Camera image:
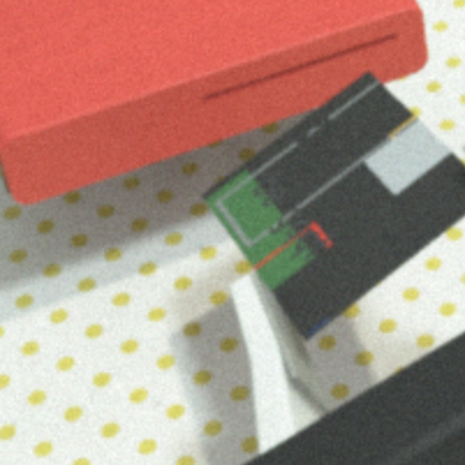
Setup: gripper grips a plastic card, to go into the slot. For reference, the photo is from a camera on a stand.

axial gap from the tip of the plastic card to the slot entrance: 22 mm
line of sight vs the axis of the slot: 46 deg
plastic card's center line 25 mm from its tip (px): [316, 167]
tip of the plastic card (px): [286, 132]

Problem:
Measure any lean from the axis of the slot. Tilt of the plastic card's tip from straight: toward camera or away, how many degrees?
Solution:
Away, 20°

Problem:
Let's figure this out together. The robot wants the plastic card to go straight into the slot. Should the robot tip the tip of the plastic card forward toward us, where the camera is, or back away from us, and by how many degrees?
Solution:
Forward toward us, 20 degrees.
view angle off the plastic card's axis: 28 deg

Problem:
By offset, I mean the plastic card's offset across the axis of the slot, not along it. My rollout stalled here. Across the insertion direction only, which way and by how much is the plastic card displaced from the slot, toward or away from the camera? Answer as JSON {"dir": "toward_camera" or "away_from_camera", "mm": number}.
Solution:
{"dir": "toward_camera", "mm": 3}

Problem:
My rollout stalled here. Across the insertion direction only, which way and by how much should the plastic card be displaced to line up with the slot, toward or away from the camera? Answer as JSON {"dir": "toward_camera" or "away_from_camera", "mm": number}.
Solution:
{"dir": "away_from_camera", "mm": 3}
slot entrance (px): [301, 67]
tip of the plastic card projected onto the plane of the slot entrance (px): [261, 78]

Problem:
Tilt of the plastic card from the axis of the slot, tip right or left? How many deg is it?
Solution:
7 deg left

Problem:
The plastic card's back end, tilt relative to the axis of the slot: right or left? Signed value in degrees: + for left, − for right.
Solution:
-7
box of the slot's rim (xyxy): [202, 33, 395, 102]

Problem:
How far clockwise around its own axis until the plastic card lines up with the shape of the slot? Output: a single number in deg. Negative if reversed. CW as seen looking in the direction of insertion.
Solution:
18

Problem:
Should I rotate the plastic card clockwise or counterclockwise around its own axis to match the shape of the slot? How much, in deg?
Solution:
18 deg clockwise
